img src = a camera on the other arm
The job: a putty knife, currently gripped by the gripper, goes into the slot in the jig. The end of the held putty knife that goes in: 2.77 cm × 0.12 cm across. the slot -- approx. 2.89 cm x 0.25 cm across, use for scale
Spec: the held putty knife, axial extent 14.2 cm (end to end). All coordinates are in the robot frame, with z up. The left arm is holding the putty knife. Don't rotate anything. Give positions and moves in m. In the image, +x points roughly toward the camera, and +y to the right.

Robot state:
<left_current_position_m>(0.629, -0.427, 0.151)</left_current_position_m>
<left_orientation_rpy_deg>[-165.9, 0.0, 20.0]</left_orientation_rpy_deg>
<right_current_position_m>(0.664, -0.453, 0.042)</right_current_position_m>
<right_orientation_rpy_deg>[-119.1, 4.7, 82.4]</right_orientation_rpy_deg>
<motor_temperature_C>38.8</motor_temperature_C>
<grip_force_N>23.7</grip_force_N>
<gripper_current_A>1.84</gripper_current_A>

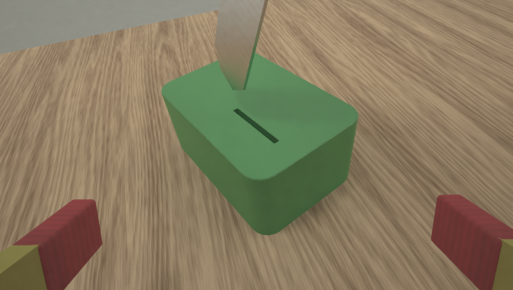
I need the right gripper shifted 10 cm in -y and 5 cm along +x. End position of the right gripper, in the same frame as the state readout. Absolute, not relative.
(0.714, -0.553, 0.042)
